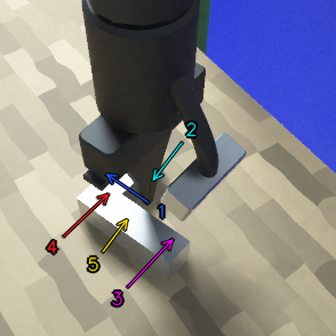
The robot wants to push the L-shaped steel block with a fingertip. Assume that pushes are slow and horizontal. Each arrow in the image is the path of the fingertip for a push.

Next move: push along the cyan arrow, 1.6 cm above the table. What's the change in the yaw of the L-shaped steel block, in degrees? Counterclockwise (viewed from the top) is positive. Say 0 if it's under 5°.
0
